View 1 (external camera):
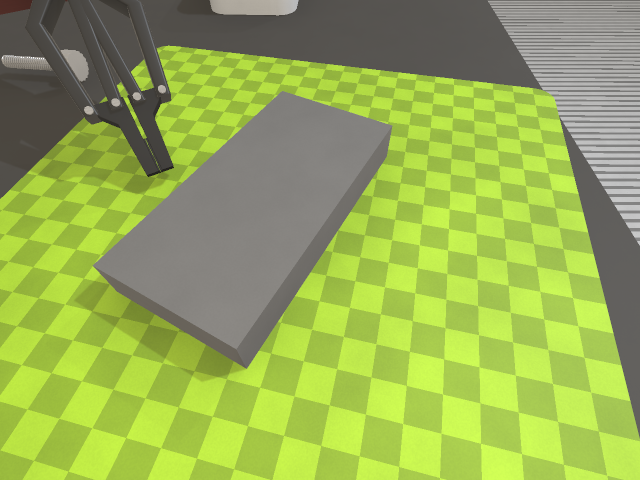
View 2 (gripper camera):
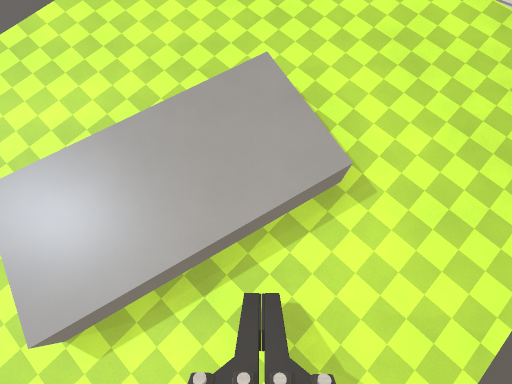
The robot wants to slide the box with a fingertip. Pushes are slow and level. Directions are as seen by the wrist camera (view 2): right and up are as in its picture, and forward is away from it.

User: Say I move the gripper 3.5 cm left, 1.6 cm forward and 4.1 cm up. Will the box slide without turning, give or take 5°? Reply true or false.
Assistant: true
